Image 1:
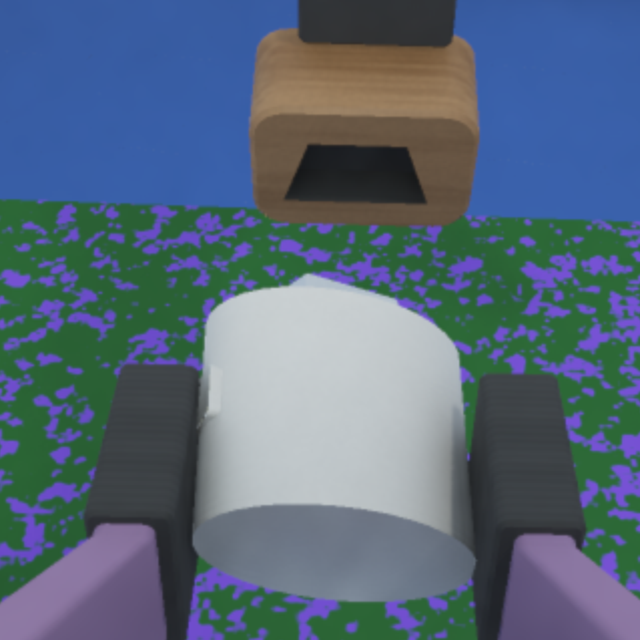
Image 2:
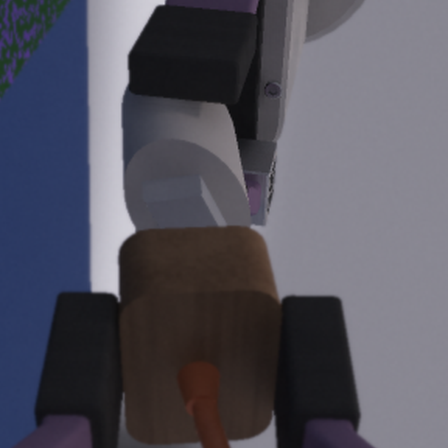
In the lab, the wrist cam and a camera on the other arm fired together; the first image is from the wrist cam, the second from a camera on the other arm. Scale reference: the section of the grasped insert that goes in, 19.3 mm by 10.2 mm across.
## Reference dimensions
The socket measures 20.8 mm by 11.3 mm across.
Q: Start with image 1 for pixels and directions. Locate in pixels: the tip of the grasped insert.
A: (334, 308)
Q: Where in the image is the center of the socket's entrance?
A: (356, 174)
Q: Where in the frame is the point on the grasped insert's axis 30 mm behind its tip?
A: (337, 522)
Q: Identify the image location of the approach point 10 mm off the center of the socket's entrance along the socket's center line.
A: (355, 229)
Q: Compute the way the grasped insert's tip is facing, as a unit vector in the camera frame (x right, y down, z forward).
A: [-0.02, -0.82, 0.57]
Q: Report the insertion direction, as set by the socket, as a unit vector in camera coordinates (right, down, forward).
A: [0.02, -0.82, 0.57]
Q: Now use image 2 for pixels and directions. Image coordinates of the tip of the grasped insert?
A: (190, 229)
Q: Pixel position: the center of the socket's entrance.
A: (190, 307)
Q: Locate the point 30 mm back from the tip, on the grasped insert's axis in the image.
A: (180, 141)
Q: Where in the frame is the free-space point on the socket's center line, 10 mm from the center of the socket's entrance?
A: (185, 269)
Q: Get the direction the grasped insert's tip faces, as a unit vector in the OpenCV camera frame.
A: [0.08, 0.67, -0.74]
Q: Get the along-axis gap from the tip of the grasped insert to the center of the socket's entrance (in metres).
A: 0.0250 m
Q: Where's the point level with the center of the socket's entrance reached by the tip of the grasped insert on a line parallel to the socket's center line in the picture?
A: (202, 318)
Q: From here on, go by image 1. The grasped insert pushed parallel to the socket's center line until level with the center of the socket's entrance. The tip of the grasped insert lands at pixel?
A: (339, 163)
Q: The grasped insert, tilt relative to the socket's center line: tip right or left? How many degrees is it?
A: Left, 2 degrees
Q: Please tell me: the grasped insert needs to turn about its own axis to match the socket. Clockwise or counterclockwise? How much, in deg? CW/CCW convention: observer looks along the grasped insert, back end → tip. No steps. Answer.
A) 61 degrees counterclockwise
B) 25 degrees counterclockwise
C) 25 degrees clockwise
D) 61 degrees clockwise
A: B
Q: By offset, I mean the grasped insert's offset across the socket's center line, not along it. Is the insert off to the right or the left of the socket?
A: It's off to the left.
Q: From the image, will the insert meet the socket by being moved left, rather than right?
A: No
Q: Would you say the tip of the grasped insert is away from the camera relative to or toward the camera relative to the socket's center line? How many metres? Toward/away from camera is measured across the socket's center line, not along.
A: Toward, 0.0020 m
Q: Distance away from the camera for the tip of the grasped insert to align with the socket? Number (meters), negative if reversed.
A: +0.0020
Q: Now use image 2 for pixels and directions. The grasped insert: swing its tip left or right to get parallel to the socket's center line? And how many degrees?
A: Right, 1 degree
